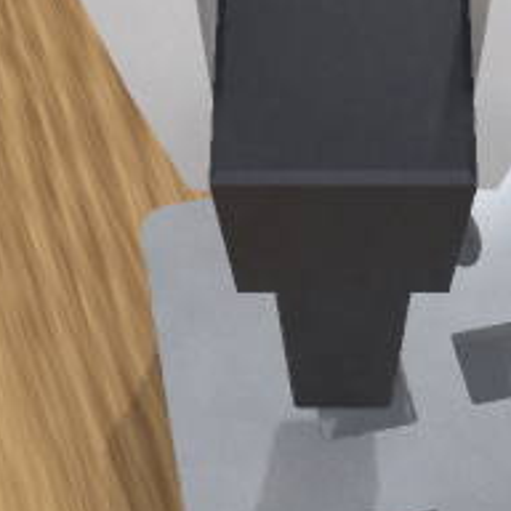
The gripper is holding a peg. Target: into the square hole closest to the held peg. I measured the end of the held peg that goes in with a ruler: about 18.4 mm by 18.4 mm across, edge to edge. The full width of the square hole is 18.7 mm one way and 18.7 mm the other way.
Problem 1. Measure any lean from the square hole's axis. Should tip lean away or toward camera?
toward

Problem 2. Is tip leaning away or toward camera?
away

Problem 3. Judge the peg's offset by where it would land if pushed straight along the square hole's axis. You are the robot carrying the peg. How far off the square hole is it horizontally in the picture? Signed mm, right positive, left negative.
-3.6 mm

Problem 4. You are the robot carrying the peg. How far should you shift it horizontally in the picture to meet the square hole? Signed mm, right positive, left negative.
+3.6 mm

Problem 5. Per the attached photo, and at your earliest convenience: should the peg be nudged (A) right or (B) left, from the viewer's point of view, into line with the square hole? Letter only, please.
A

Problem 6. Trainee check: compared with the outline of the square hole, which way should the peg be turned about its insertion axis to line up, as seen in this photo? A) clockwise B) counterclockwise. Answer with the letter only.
B

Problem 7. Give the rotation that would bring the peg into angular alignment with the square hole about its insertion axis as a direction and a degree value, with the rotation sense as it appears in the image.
anticlockwise 12.7 deg
